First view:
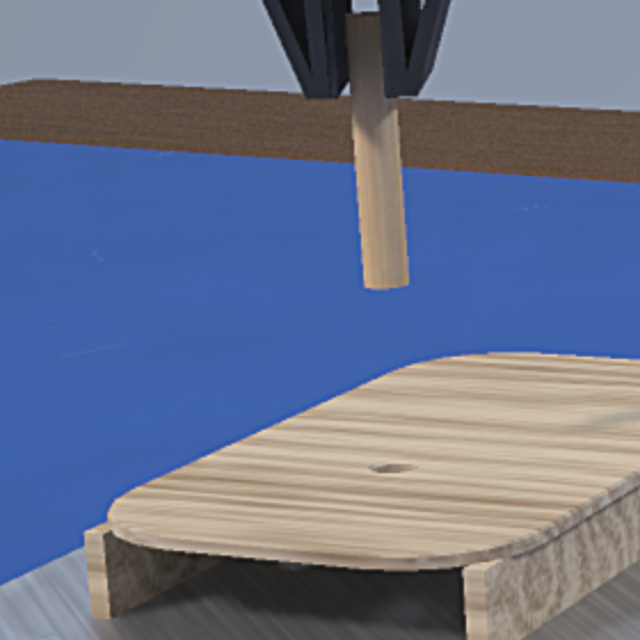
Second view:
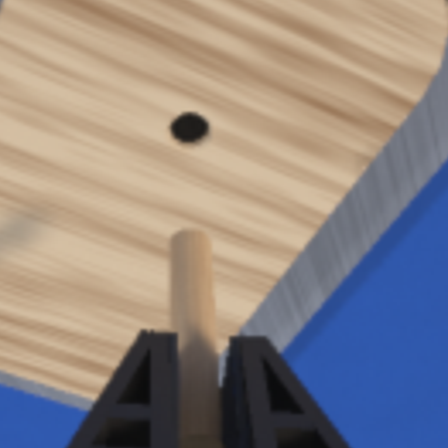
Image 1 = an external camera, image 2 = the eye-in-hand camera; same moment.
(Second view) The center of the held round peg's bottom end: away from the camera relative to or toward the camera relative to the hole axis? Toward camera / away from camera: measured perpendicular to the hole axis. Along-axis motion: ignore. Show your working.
The second view: leading end at (189, 245), hole at (189, 132)
The first view: leading end at (386, 284), hole at (395, 466)
Let g be the gap along the axis, d the offset away from the second view's camera, and s the offset to the right in the second view
s ≈ -0.4 mm
In the second view it looks 15.6 mm out along the axis: 0.53 g + 0.85 d = 15.6
In the first view it looks 25.2 mm out along the axis: 0.97 g + 0.26 d + 0.01 s = 25.2
Solving: g = 25.3 mm, d = 2.6 mm
So: Away

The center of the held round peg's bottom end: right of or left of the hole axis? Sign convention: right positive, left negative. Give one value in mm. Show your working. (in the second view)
Leading end at (189, 245), hole at (189, 132)
Gap along the axis ≈ 25.4 mm
Pushed straight in, it lands at (187, 145)
Its miss has a component of 2.4 px left
Scale that way ≈ 6.24 px/mm
Offset = 2.4 / 6.24 = 0.4 mm
So: -0.4
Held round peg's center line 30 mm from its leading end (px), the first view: (371, 68)
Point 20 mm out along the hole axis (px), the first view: (386, 326)
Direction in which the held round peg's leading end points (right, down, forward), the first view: [0.04, 0.98, 0.22]
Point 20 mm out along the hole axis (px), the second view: (191, 208)
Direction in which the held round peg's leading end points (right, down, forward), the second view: [0.04, -0.77, 0.64]
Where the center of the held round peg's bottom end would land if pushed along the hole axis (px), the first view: (398, 461)
